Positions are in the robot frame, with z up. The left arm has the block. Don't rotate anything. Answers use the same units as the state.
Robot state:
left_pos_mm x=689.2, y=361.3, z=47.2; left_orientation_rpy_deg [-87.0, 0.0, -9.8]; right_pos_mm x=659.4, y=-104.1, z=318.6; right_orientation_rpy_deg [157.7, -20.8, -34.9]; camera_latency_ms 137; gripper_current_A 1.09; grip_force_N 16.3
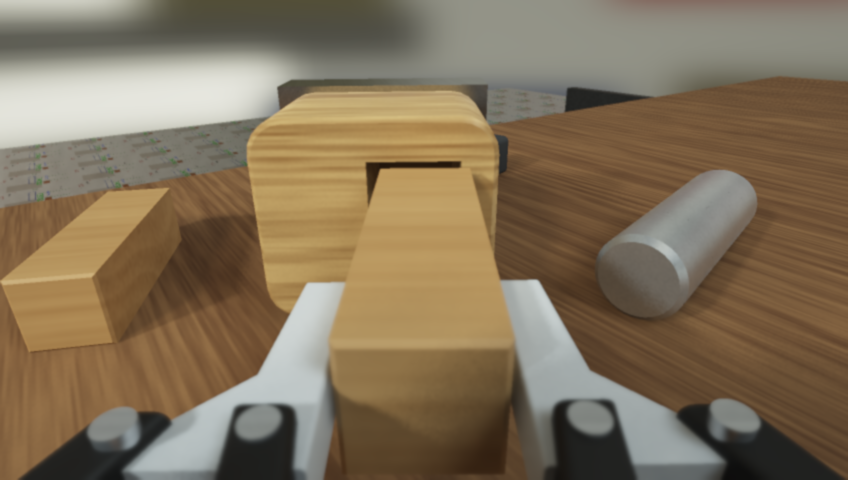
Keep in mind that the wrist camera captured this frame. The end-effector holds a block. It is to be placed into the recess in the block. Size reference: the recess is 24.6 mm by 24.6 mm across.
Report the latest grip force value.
16.3 N

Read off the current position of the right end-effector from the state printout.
x=659.4, y=-104.1, z=318.6
